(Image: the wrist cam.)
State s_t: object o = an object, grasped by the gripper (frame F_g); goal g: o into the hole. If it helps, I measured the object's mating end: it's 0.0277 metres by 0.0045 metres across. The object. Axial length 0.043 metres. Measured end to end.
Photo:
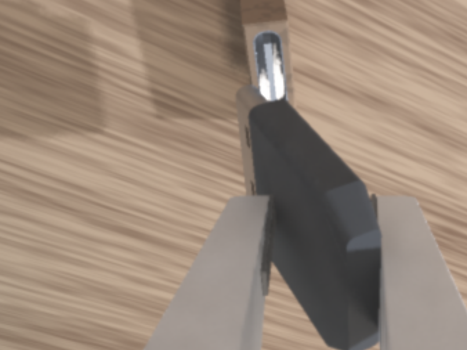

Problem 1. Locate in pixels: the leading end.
(252, 148)
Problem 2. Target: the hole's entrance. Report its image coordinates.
(273, 96)
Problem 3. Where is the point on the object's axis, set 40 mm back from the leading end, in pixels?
(354, 281)
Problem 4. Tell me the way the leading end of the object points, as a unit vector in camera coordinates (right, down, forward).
[-0.47, -0.44, 0.76]
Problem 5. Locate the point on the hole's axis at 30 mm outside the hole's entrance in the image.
(286, 193)
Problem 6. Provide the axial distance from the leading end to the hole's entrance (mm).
8.0 mm
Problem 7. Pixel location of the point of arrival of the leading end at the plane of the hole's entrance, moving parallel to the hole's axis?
(250, 124)
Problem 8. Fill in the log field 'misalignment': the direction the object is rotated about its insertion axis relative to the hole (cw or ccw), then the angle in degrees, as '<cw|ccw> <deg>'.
cw 2
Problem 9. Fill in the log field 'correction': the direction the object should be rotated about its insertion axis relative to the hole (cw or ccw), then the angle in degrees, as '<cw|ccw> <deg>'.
ccw 2
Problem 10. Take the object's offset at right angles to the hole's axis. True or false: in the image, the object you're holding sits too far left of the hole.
True
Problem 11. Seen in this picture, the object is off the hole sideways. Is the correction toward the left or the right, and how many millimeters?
Toward the right, 5.1 mm
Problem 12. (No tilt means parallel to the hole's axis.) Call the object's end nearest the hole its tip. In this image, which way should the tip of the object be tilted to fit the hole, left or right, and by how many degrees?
Right, 20 degrees
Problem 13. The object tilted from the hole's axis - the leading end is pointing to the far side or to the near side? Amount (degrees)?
far side, 2°
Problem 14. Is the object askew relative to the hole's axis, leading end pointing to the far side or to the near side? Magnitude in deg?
far side, 2°
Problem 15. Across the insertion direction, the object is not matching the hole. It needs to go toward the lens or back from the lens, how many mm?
Toward the lens, 6.1 mm.
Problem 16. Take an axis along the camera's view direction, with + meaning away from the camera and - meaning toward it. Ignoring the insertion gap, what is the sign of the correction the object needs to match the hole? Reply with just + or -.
-
